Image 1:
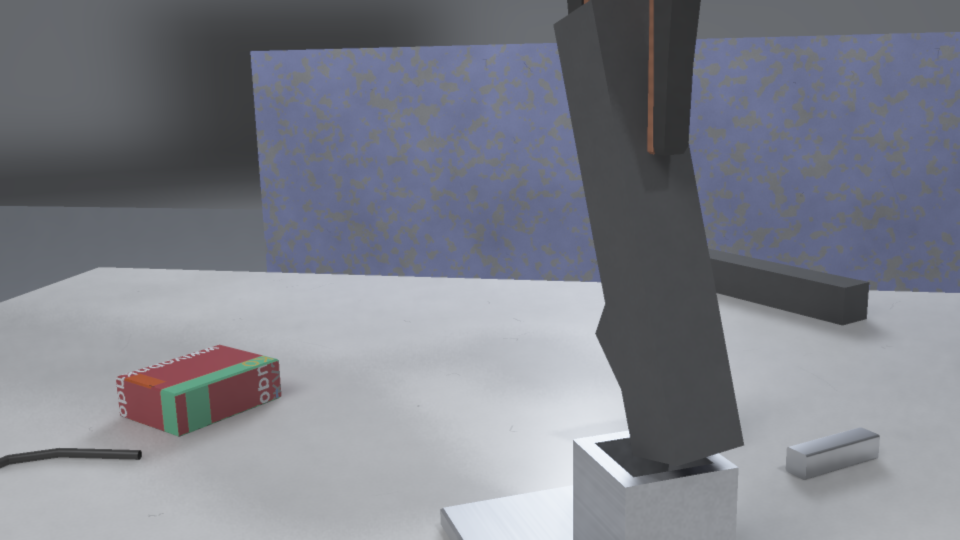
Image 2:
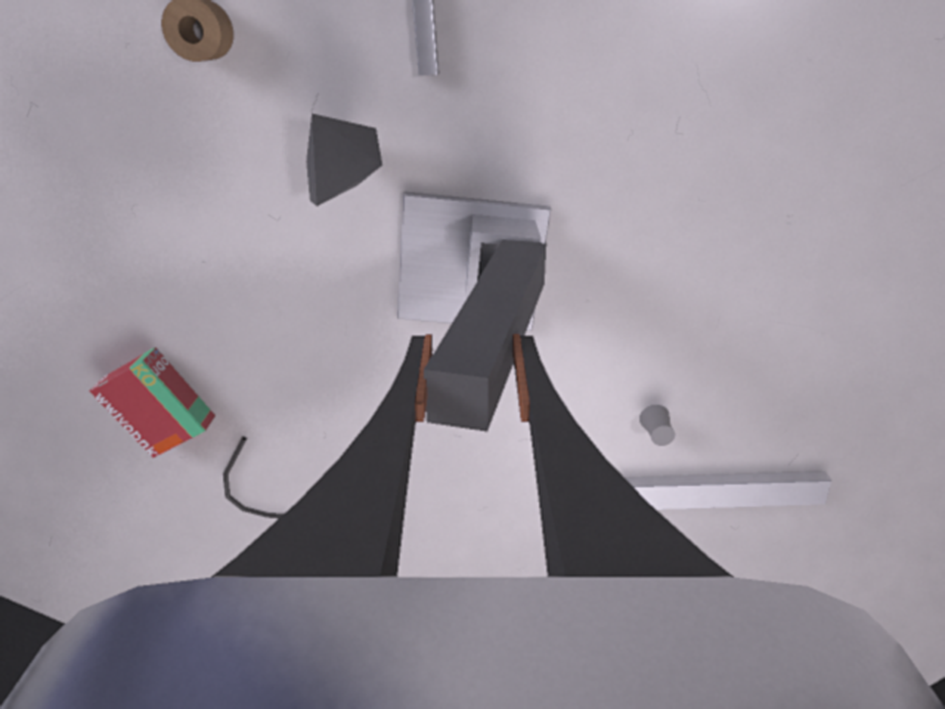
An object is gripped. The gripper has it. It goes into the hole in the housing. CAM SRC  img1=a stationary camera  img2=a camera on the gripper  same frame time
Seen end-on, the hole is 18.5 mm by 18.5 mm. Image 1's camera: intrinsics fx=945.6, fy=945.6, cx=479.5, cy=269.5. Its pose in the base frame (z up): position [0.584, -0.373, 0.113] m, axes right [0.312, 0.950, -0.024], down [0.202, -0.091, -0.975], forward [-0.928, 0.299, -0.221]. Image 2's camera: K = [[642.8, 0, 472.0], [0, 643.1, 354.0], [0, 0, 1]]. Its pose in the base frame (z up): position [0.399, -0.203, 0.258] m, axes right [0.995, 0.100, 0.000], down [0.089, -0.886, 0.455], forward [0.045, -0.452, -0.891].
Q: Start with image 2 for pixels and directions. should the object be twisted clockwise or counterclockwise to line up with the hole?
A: clockwise

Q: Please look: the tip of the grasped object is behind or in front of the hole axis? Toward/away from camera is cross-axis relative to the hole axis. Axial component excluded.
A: in front

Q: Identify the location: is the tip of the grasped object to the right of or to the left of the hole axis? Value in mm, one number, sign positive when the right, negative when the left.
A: 8

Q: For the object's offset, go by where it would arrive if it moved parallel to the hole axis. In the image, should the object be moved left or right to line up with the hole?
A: Left

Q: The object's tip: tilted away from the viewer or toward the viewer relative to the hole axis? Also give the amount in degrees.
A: toward, 1°
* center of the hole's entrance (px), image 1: (652, 452)
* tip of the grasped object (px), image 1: (687, 450)
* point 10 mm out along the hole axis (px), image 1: (653, 408)
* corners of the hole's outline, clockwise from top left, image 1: (593, 442), (669, 430), (714, 463), (633, 477)
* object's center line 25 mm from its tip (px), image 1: (665, 330)
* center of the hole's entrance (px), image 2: (502, 268)
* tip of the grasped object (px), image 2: (523, 262)
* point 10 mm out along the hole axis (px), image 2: (504, 277)
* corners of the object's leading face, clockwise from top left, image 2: (502, 239), (546, 243), (544, 284), (501, 280)
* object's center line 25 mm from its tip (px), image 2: (510, 290)
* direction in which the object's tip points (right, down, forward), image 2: [0.25, -0.50, 0.83]
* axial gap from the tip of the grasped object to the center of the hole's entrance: 3 mm
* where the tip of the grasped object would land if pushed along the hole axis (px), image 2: (523, 259)
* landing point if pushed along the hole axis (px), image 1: (687, 463)

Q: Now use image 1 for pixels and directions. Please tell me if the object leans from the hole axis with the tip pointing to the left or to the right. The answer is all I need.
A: right

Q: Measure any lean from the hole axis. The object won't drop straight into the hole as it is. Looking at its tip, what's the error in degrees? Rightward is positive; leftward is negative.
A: +11°

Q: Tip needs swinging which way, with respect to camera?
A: Away from the camera.

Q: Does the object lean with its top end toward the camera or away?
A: away

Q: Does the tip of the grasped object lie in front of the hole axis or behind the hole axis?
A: in front
